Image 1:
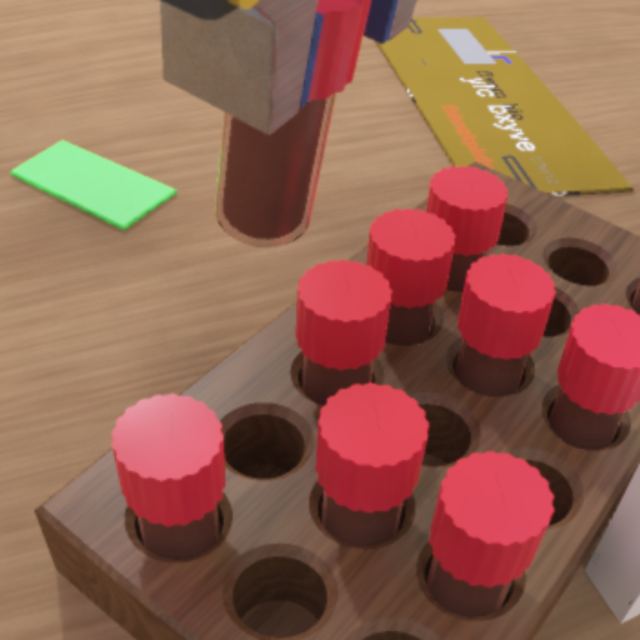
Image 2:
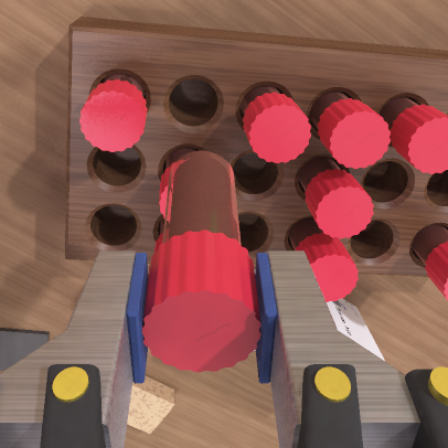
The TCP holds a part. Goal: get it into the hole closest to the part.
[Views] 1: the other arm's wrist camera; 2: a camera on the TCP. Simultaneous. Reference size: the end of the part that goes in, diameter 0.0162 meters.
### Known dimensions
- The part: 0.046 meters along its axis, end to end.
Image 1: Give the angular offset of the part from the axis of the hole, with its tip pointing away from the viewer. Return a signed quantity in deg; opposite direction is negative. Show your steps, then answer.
If it were straight, the part would be seen about 54° from end-on
It's seen about 46° from end-on
Its rear end leans 54 - 46 = 8° toward the viewer, so its tip points away from the viewer
Answer: 8
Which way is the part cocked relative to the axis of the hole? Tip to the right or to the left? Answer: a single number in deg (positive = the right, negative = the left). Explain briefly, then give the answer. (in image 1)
Tip at [262, 216]
10 mm back along its center line: [268, 172]
If it were straight, that would be at [262, 166]
The difference has a component of 6.1 px to the right
At about 6.19 px/mm, that's 6.1 / 6.19 = 1.0 mm
Its rear end leans asin(1.0 / 10) = 6° that way, so its tip points to the left
Answer: -6
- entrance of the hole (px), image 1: [263, 440]
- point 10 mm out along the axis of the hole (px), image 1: [263, 409]
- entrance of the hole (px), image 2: [193, 104]
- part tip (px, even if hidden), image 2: [201, 176]
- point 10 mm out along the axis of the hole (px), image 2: [195, 112]
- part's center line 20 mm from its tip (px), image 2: [201, 229]
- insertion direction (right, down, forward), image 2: [-0.06, -0.31, 0.95]
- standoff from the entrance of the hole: 60.2 mm
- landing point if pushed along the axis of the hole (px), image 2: [191, 105]
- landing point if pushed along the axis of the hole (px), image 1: [262, 443]
